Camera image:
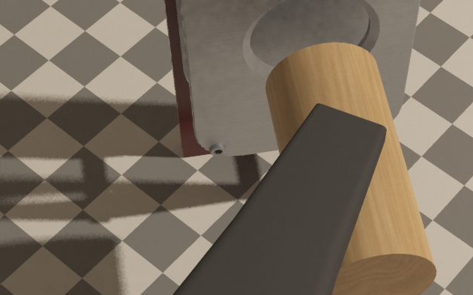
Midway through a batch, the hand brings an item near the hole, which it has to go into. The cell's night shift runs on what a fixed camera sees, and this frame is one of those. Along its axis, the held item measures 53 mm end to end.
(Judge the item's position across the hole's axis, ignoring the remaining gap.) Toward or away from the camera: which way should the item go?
Away from the camera

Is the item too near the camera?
Yes

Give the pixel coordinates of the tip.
(321, 80)

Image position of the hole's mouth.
(311, 40)

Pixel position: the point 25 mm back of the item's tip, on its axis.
(345, 171)

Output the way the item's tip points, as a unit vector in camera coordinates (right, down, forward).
[-0.19, -0.85, 0.49]

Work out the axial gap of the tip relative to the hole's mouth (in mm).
12.8

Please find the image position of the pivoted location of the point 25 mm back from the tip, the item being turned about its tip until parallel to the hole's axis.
(345, 171)

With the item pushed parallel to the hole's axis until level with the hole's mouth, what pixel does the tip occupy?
(310, 36)

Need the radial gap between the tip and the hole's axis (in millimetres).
1.3
